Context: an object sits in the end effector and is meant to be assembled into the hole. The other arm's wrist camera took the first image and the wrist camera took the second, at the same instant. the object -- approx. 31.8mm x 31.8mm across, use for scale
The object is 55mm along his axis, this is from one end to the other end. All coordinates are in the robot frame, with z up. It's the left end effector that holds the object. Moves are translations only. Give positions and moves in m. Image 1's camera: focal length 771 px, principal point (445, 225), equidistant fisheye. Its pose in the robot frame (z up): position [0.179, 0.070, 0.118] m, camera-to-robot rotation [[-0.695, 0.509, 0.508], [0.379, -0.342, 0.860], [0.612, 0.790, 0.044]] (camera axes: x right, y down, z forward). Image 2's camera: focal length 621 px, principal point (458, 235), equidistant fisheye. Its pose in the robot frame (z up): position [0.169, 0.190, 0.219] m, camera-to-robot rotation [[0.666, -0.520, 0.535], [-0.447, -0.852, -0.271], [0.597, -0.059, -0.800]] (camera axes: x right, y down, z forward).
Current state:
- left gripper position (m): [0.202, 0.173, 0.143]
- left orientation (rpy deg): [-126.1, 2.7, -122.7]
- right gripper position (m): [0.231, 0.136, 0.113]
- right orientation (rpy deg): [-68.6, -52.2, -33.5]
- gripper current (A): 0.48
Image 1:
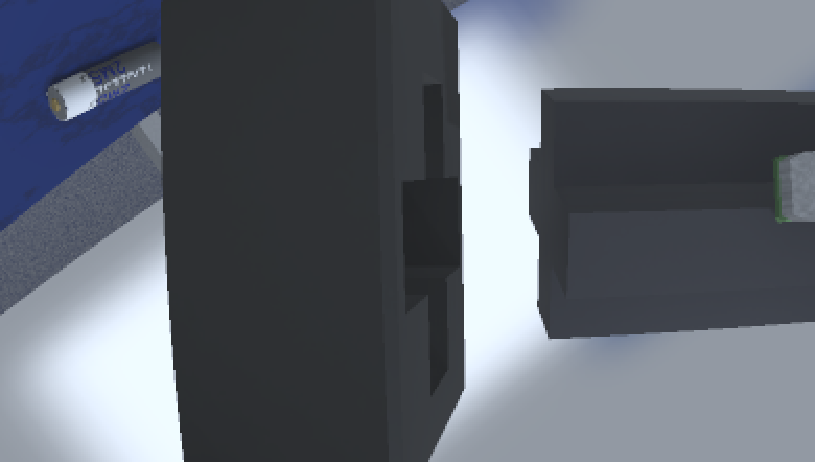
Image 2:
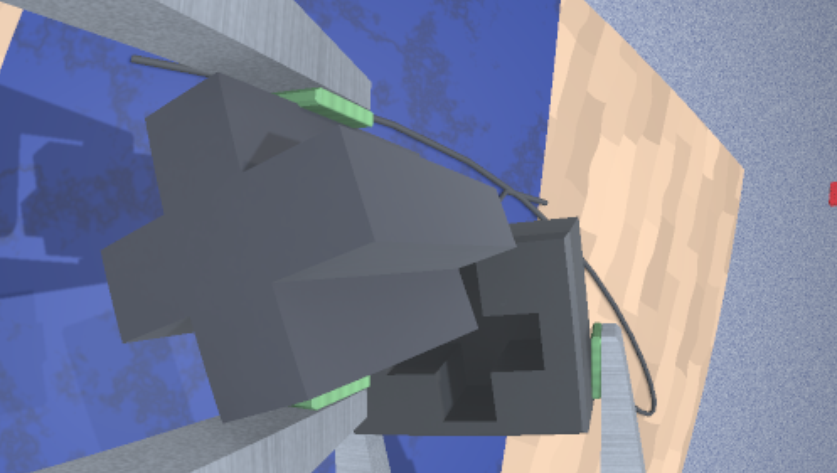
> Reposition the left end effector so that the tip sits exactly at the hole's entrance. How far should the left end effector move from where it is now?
[0.001, -0.023, -0.008]
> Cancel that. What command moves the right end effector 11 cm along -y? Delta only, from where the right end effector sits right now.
[0.000, -0.110, 0.000]
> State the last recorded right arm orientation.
[-68.6, -52.2, -33.5]
